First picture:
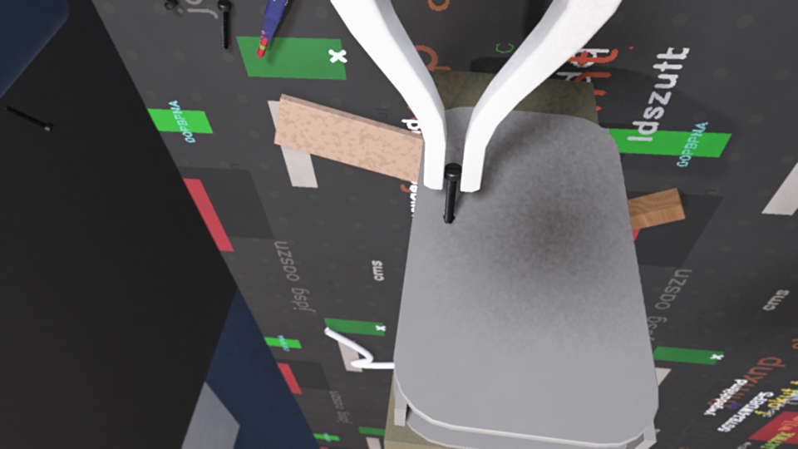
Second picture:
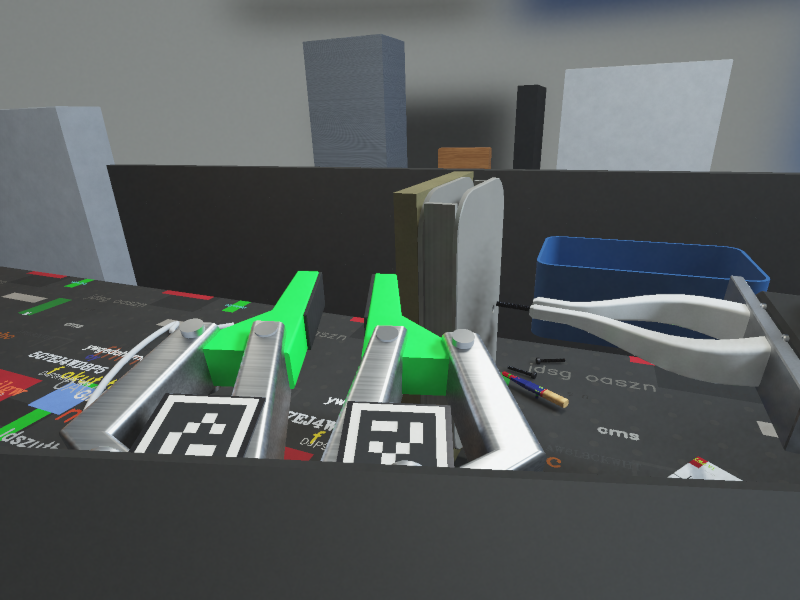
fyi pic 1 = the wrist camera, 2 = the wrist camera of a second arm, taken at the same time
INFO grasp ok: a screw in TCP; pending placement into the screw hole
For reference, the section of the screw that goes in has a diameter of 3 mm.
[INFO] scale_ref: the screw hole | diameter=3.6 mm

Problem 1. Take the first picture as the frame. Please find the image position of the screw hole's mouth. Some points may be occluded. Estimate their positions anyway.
[449, 216]
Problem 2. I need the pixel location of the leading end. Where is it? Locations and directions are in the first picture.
[448, 221]
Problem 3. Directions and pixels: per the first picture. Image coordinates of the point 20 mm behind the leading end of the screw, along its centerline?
[452, 177]
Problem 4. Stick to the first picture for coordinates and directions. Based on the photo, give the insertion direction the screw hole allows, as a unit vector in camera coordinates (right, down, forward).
[-0.01, 0.61, 0.79]
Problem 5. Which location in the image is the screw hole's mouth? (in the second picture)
[493, 309]
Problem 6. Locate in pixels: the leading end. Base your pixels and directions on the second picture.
[496, 303]
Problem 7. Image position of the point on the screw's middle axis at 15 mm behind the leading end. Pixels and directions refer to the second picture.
[525, 308]
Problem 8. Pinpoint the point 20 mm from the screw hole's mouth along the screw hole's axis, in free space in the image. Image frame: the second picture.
[531, 314]
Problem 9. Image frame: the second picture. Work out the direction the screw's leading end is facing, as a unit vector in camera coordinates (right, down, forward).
[-0.91, -0.16, 0.38]
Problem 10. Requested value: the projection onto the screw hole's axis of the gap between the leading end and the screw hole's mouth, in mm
2 mm
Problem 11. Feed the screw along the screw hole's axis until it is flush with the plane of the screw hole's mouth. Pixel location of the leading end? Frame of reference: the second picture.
[493, 303]
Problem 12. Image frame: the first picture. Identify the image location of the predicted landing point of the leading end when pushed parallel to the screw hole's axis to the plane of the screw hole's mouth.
[448, 224]
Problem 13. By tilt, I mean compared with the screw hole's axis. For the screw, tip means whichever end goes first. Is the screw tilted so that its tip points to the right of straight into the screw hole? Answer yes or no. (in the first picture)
yes
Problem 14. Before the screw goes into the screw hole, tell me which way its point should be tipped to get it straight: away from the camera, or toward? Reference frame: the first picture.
Away
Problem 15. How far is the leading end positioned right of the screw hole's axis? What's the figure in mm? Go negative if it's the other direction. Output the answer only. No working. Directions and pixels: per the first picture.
0
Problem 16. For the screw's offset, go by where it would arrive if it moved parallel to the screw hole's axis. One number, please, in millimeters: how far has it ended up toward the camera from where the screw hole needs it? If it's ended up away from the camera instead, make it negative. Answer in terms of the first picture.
+3 mm
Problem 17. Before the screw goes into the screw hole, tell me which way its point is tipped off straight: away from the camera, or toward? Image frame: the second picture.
Toward
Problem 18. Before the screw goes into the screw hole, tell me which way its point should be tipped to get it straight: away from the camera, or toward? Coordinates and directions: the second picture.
Away
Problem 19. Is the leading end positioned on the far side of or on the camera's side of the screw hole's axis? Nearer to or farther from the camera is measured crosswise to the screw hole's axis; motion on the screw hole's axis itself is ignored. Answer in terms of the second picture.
Camera's side
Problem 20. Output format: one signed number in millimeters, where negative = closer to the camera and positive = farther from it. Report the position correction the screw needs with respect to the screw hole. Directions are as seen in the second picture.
1
